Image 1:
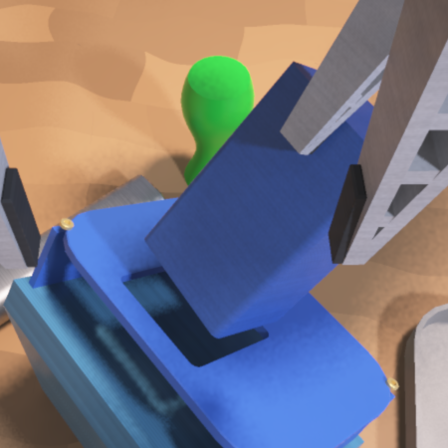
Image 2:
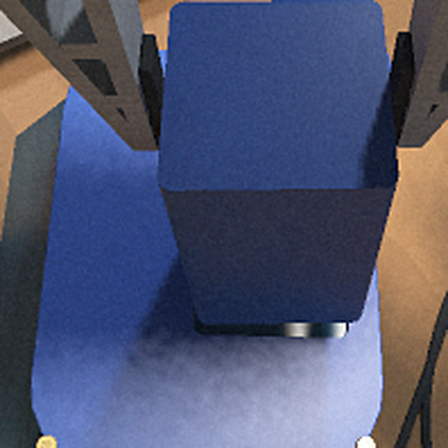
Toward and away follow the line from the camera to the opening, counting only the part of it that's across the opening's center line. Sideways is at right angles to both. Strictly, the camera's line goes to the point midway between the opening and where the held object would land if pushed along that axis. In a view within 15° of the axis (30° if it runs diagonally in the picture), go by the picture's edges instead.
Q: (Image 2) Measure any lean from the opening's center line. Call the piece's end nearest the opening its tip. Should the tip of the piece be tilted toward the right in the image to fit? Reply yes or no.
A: no
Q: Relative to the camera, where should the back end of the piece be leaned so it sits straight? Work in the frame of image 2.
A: Toward the camera
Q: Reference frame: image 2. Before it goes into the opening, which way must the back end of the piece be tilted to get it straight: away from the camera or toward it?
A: The back end must be tilted 3.0° toward the camera.
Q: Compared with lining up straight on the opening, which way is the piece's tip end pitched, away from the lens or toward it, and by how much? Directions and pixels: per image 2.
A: Toward the lens, 3.0°
